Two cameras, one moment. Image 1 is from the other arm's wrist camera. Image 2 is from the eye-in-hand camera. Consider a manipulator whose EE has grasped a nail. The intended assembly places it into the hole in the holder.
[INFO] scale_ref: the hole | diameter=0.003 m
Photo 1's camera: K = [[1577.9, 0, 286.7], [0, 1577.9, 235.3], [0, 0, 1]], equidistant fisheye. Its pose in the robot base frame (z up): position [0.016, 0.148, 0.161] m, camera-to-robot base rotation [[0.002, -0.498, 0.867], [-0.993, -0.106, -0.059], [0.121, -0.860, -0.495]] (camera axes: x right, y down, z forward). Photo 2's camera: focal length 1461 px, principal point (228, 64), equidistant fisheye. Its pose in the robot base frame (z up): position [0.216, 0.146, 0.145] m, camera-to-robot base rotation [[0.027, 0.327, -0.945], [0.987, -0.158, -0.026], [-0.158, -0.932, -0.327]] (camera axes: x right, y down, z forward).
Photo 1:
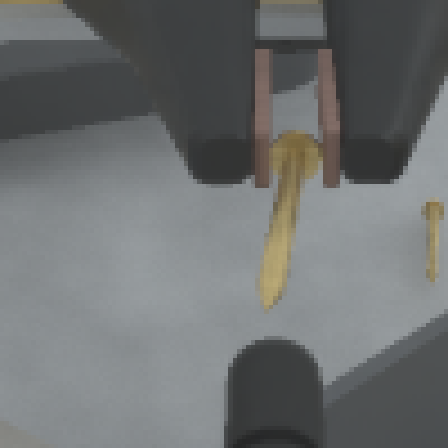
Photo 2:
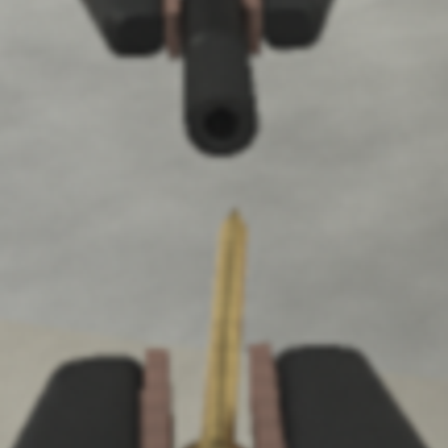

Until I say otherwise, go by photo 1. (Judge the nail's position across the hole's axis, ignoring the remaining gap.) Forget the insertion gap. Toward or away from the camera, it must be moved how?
Toward the camera

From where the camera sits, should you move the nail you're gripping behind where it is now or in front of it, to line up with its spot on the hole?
In front
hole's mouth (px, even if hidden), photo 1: (274, 376)
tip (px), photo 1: (266, 309)
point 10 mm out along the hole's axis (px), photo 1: (274, 308)
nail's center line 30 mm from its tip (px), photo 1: (295, 159)
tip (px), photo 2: (235, 210)
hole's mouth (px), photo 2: (221, 126)
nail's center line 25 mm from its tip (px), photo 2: (219, 414)
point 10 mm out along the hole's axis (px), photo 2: (226, 185)
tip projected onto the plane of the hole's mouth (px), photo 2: (228, 137)
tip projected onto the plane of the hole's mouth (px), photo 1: (266, 390)
